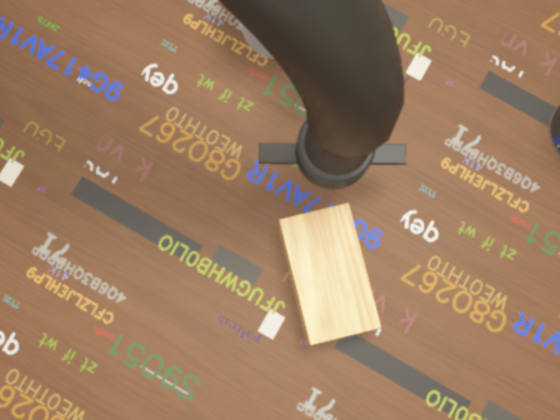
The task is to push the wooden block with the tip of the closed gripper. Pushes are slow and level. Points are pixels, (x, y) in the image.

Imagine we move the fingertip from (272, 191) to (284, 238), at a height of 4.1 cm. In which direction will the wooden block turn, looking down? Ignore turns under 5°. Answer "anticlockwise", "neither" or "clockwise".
anticlockwise
